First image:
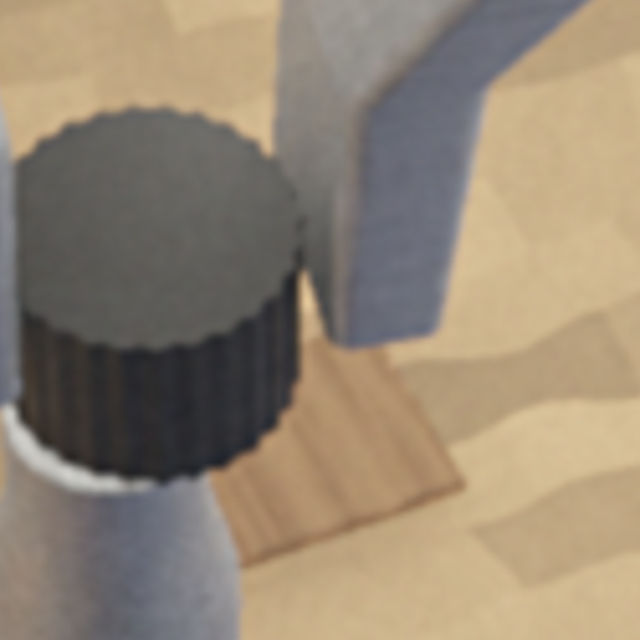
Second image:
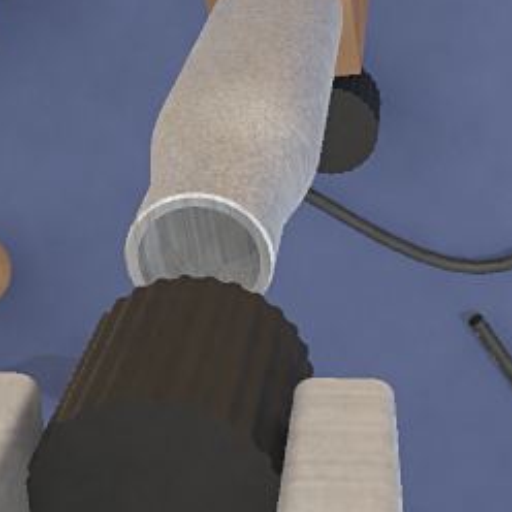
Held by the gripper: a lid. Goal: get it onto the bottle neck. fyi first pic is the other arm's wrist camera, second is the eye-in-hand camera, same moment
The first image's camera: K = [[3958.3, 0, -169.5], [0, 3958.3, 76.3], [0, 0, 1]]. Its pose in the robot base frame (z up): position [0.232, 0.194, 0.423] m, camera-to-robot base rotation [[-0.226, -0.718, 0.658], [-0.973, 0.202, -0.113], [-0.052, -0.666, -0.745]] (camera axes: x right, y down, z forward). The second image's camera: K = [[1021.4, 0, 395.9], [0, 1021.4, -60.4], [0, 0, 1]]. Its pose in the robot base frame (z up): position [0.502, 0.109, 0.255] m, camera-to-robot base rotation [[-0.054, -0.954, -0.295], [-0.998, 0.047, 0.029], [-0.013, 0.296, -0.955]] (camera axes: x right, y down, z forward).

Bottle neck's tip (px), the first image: (107, 406)
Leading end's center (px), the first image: (150, 362)
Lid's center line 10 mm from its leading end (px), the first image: (147, 286)
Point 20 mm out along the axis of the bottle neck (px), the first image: (107, 259)
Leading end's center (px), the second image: (200, 372)
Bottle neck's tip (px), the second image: (199, 260)
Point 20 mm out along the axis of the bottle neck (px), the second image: (160, 378)
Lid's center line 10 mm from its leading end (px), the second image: (178, 442)
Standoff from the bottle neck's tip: 12.6 mm
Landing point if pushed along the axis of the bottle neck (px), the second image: (221, 299)
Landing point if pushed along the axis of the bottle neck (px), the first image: (149, 452)
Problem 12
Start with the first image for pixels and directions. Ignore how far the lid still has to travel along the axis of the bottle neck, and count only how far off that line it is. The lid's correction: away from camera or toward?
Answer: Away from the camera.
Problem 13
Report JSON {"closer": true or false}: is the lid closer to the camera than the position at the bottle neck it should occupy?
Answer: {"closer": true}
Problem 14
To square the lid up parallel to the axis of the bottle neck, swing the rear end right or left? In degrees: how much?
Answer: 2° right
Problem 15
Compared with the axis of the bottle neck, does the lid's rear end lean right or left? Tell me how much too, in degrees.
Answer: 2° left
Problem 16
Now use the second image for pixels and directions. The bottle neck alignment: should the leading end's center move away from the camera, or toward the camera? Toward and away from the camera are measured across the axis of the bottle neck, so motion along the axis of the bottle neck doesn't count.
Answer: Toward
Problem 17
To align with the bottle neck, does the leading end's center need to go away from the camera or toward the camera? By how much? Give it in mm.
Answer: 4.6 mm toward
